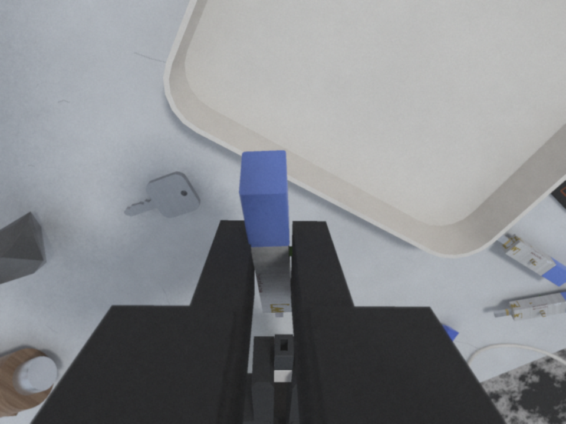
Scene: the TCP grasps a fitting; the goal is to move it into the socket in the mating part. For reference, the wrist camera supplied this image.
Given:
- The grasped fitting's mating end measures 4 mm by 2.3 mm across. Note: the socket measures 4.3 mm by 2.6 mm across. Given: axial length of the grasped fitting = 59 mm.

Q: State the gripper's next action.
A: Swing the fitting's back end 4° right and 5° away from the camera, pivoting on its leading end. Move the fitting 2 mm right and 3 mm away from the camera. Then slide it straight in.
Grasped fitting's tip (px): (279, 311)
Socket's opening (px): (284, 344)
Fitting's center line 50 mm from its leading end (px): (267, 204)
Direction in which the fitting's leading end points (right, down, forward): [0.04, 0.63, 0.78]
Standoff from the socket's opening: 28 mm
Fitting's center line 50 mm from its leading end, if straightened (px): (283, 190)
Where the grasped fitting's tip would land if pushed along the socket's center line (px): (278, 352)
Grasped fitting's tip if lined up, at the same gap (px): (286, 303)
